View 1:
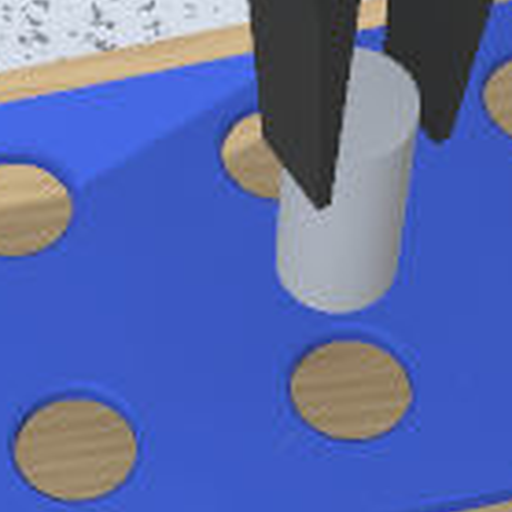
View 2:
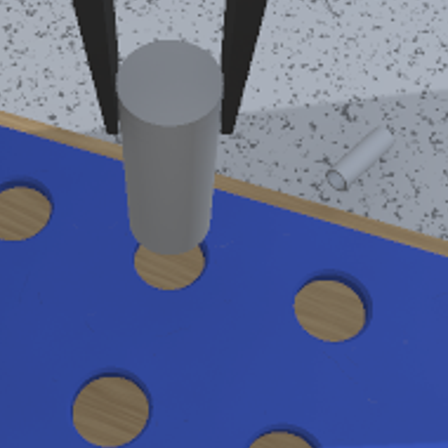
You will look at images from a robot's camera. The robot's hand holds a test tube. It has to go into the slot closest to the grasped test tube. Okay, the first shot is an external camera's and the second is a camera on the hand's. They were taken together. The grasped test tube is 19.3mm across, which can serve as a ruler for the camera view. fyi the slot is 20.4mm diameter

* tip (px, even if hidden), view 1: (336, 262)
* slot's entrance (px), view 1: (351, 381)
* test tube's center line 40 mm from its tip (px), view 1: (350, 132)
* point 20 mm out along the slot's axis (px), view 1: (359, 326)
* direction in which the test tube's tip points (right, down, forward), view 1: [-0.02, 0.41, 0.91]
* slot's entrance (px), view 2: (169, 255)
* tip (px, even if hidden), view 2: (169, 221)
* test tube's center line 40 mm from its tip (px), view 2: (169, 111)
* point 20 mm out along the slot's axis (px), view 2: (169, 218)
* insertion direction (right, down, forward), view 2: [0.00, 0.36, 0.93]
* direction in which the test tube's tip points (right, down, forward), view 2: [0.00, 0.36, 0.93]
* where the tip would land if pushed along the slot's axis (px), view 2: (169, 278)
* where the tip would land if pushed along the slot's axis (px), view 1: (326, 349)
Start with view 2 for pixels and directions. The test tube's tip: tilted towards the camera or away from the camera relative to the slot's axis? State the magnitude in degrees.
0°
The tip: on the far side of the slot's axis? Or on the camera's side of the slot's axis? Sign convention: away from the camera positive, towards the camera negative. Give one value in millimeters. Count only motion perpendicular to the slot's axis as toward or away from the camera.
-7
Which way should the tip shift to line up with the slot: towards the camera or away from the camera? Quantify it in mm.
away, 7 mm
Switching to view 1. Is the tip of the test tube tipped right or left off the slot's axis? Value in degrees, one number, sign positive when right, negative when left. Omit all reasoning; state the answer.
0
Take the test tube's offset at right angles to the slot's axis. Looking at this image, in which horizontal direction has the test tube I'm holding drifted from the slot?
To the left.
